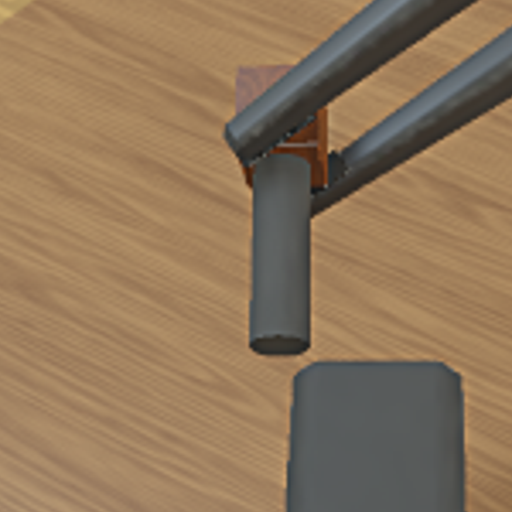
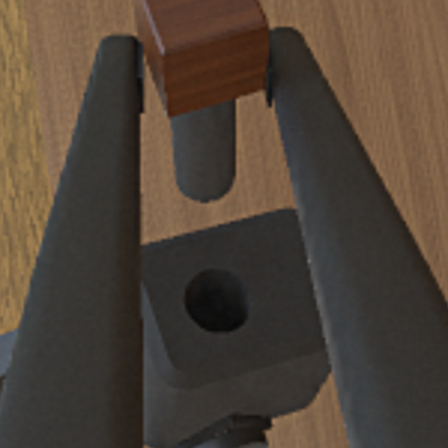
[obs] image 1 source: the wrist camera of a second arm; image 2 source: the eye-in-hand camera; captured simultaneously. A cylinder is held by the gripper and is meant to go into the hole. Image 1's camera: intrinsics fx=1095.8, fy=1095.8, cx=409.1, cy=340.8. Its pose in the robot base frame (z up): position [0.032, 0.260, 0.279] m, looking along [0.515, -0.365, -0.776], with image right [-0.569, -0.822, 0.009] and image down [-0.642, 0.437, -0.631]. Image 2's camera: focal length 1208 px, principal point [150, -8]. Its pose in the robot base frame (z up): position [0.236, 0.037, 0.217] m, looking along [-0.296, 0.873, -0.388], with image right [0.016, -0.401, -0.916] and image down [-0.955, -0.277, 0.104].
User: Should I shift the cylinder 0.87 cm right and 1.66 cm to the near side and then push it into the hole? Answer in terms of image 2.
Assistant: No. Swing the cylinder's rear end 8° right and 4° to the far side, pivoting on its tip. Then make that move, and push it straight in.
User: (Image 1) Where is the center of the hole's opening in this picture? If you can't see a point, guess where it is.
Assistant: [384, 394]
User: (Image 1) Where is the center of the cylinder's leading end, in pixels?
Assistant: [279, 346]
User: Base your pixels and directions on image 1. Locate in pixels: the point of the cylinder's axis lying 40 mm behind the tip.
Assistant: [282, 148]
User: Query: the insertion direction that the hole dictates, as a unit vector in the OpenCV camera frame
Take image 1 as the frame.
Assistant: [0.00, 0.86, -0.51]
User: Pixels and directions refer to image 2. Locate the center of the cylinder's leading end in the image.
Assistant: [205, 175]
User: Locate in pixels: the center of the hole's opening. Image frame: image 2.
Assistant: [217, 300]
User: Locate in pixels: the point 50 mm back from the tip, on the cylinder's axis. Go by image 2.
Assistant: [198, 9]
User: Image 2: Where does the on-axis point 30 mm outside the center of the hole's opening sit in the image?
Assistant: [246, 221]
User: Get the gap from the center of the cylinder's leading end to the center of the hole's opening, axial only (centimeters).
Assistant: 1.08 cm
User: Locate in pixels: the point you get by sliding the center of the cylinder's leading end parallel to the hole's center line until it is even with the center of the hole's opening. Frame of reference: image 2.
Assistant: [196, 203]
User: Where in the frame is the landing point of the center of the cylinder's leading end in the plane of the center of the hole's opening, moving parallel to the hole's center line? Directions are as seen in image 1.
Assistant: [275, 401]
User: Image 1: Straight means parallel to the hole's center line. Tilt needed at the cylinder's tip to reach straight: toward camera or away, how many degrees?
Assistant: Toward, 9°
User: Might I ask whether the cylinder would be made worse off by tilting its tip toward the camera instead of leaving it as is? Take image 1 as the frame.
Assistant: No
